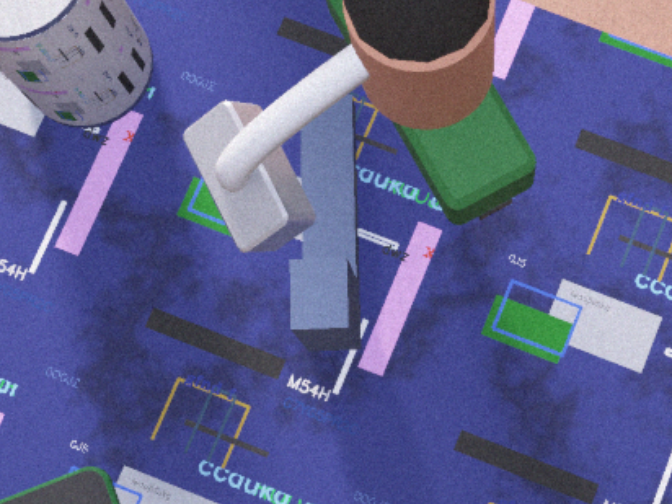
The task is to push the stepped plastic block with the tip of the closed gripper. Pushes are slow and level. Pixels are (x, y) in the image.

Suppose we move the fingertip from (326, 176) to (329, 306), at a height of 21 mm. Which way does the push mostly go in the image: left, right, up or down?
down

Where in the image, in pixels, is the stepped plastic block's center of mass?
(328, 253)

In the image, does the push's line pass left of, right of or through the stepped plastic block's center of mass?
Through it

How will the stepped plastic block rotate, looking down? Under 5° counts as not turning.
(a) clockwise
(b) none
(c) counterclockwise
b
